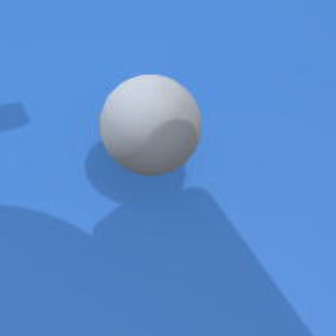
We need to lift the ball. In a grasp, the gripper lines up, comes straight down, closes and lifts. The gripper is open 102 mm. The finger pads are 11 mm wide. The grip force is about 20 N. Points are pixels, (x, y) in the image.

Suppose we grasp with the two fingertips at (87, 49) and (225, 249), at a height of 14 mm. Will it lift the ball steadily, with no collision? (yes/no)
yes
